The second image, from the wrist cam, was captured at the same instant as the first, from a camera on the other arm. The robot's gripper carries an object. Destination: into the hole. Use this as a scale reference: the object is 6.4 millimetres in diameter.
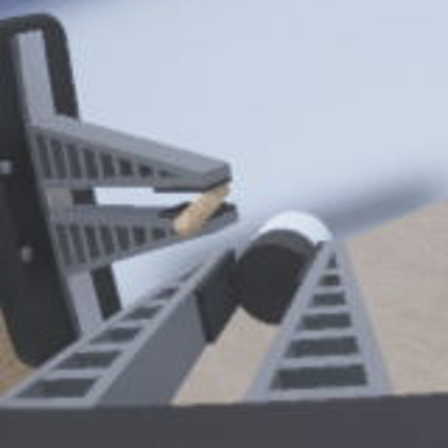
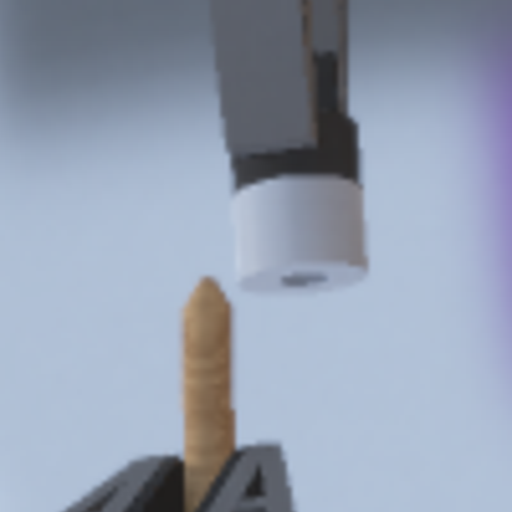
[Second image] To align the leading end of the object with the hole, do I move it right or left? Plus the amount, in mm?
13.0 mm right

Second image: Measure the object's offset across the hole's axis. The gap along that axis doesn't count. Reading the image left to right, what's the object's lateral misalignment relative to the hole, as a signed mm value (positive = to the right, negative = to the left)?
-13.0 mm

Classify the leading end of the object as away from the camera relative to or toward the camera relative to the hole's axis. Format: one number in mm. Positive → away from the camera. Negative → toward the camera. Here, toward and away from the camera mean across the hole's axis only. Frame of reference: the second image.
-30.8

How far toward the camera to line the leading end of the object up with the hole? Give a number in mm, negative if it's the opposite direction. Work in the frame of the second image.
-30.8

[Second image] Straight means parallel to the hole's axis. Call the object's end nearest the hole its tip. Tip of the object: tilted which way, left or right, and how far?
3° to the right

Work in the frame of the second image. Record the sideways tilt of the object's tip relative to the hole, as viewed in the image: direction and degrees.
Right, 3°

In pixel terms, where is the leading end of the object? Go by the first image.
[180, 232]

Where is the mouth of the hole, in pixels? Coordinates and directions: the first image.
[295, 249]

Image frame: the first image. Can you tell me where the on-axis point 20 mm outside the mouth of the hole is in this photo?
[310, 225]

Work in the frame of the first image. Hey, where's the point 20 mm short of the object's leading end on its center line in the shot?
[203, 207]

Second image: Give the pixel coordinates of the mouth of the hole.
[303, 279]

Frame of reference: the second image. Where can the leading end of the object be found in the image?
[207, 279]

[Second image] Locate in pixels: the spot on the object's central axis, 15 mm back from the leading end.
[208, 398]

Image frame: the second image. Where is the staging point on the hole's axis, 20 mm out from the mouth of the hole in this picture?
[312, 411]

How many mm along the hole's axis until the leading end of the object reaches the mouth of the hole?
6.3 mm

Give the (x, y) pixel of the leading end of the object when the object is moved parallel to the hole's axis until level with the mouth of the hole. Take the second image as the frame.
[205, 230]

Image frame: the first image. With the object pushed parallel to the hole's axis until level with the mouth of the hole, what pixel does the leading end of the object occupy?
[171, 239]
